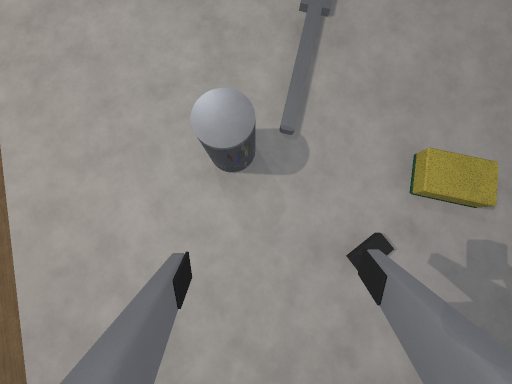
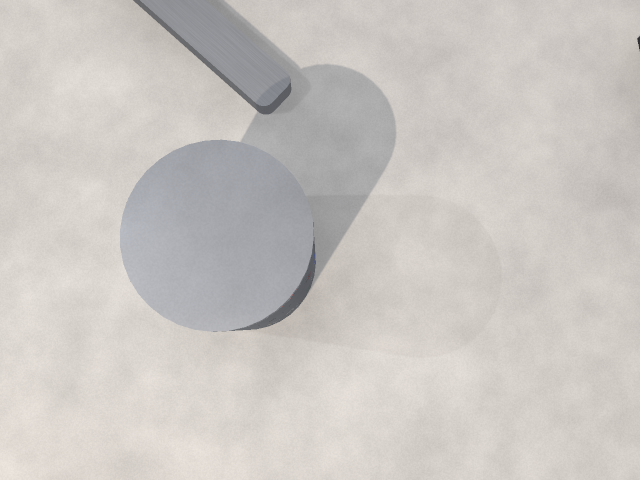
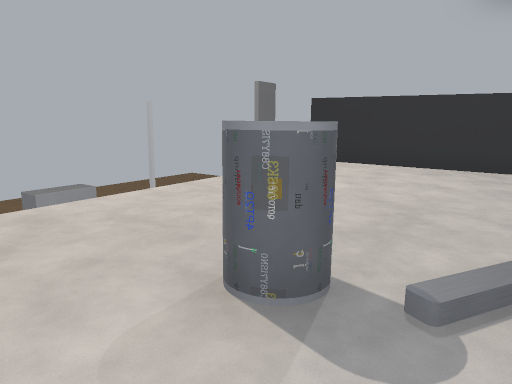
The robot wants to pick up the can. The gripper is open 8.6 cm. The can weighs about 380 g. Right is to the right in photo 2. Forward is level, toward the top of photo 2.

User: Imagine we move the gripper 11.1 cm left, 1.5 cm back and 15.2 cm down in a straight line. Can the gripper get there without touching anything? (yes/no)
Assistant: yes
